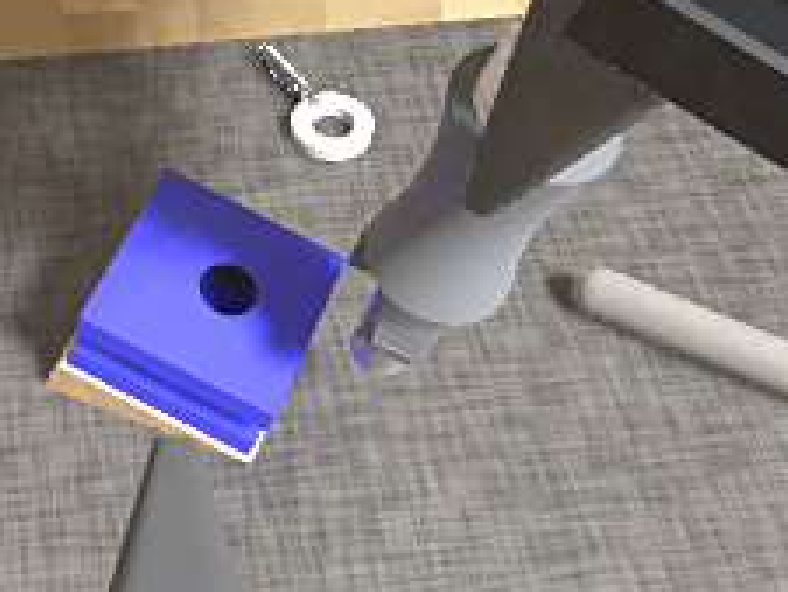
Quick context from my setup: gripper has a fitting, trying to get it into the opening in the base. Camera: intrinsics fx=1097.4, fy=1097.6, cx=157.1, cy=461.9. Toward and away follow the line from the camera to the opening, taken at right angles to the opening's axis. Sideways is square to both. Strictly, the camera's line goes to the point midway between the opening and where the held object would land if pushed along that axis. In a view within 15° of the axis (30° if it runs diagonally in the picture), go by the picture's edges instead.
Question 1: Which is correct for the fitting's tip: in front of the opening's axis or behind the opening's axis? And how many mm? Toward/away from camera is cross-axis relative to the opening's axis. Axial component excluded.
0 mm
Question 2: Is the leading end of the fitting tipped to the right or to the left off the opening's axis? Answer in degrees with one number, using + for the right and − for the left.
3
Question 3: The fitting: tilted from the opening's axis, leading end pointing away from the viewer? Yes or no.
No
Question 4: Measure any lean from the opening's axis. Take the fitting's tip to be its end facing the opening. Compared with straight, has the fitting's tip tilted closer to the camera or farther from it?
Closer to the camera.
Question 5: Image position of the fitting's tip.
(378, 349)
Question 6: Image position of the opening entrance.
(228, 289)
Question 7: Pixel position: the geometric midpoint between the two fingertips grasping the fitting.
(513, 135)
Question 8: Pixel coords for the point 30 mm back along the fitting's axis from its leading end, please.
(444, 249)
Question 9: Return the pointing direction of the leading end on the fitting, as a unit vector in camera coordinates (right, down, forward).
[-0.18, 0.45, 0.88]
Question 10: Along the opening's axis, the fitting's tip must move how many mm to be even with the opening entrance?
9 mm
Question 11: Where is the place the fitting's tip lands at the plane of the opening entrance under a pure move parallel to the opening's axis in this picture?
(359, 372)
